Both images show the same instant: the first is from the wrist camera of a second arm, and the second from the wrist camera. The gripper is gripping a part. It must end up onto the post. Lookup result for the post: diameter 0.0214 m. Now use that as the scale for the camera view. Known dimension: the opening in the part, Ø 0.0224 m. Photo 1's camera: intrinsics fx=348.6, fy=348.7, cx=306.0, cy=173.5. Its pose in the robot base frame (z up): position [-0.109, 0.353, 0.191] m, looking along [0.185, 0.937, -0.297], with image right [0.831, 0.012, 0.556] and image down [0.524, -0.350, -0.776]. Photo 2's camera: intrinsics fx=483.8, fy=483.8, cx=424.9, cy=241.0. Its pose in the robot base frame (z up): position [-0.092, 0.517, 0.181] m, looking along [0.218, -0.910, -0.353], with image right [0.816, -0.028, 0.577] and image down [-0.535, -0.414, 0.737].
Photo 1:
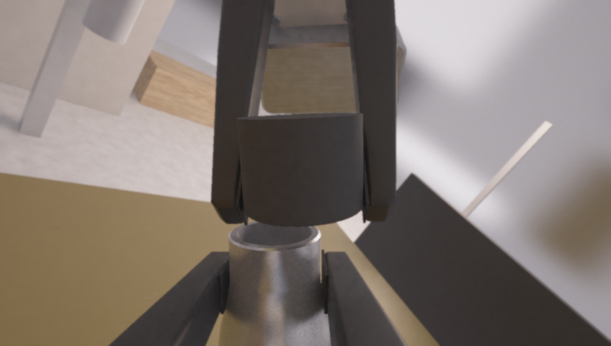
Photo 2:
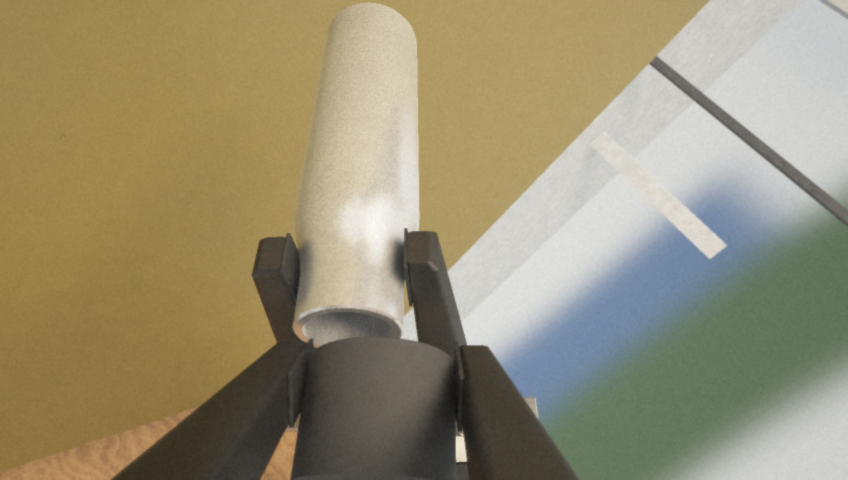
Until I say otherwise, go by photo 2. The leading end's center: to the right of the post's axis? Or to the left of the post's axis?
right

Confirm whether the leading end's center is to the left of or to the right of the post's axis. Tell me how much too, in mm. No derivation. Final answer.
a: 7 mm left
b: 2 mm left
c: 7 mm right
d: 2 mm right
c

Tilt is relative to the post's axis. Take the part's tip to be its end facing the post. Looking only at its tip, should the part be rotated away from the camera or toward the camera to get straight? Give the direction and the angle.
Away from the camera, 3°

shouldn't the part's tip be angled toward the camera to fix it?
no
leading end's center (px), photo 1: [303, 206]
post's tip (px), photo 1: [274, 232]
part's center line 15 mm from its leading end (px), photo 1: [301, 141]
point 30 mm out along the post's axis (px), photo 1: [272, 101]
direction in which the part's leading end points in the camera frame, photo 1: [0.04, 0.98, 0.20]
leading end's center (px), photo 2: [382, 363]
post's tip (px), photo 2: [348, 332]
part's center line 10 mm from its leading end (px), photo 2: [378, 418]
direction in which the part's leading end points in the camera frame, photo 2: [0.02, -0.84, 0.55]
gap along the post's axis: 6 mm
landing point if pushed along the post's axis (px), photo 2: [383, 332]
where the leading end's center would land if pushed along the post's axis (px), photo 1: [303, 232]
